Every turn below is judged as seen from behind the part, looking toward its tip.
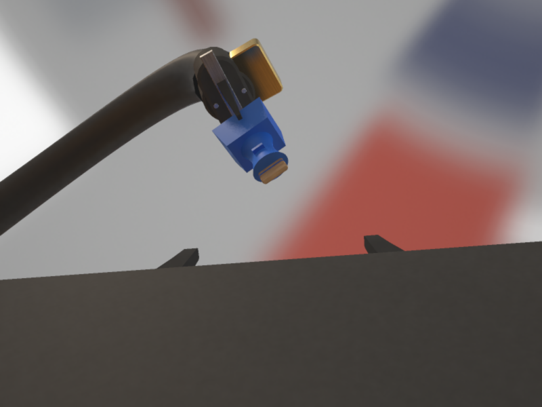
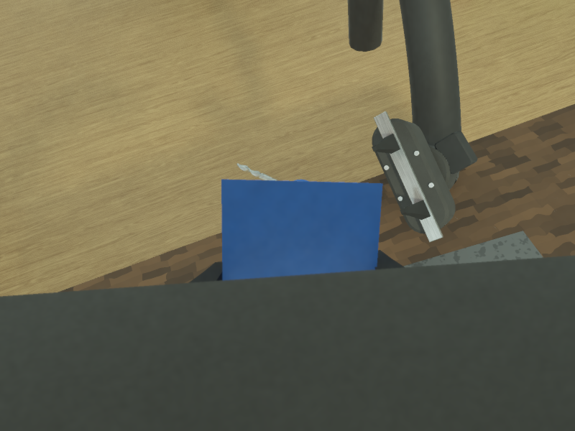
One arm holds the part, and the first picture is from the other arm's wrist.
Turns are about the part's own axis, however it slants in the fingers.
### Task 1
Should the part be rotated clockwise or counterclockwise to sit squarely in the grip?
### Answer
Counterclockwise
